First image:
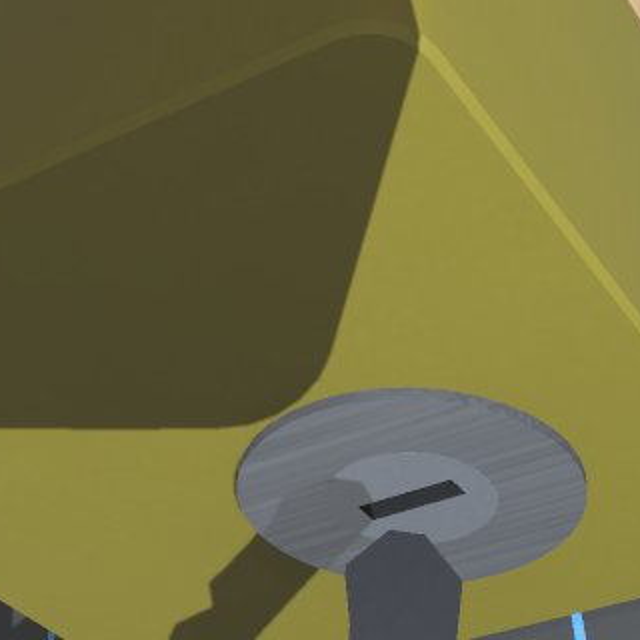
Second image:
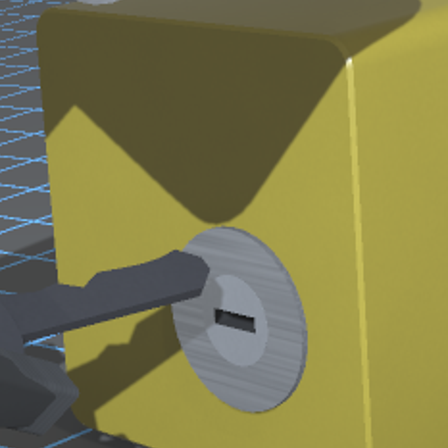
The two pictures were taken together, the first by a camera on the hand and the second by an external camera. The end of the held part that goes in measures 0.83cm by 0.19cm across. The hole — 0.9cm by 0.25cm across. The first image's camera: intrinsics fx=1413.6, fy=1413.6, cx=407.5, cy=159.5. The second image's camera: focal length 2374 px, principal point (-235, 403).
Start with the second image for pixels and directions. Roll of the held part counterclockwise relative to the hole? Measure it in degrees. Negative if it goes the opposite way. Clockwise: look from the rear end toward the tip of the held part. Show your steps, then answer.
Across its tip, its midline runs from (199, 261) to (208, 273)
Matched to the hole, that would run from (199, 265) to (209, 269)
So it's rolled about 34° clockwise
Answer: -34
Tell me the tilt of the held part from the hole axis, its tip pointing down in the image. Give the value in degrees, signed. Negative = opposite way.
3
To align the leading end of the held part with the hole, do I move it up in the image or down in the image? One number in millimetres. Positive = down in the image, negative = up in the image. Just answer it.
8.9
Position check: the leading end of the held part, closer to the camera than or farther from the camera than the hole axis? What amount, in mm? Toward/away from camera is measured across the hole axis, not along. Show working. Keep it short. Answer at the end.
The second image: tip at (204, 267), hole at (234, 320)
The first image: tip at (406, 538), hole at (411, 499)
Let g be the gap along the axis, d the offset away from the second image's camera, and s the offset downward in the second image
s ≈ -8.9 mm
In the second image it looks 1.7 mm out along the axis: 0.77 g + 0.63 d + 0.01 s = 1.7
In the first image it looks -0.3 mm across the axis (right is positive): -0.6 d + 0.8 s = -0.3
Solving: g = 11.6 mm, d = -11.4 mm
Answer: 11.4 mm closer
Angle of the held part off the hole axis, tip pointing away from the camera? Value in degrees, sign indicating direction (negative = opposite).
-6
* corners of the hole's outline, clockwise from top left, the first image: (357, 506), (451, 478), (466, 493), (373, 520)
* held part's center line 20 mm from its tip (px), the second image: (88, 297)
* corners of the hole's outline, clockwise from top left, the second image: (214, 307), (254, 317), (255, 333), (215, 323)
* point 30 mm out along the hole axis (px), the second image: (80, 371)
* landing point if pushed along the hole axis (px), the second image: (263, 248)
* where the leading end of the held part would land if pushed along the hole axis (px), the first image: (410, 399)
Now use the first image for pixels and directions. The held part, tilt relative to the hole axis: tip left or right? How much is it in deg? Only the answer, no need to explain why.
5 degrees right
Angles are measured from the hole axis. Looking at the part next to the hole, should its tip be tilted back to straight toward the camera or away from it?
Its tip should be tilted back away from the camera.
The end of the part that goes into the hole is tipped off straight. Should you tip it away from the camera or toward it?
away
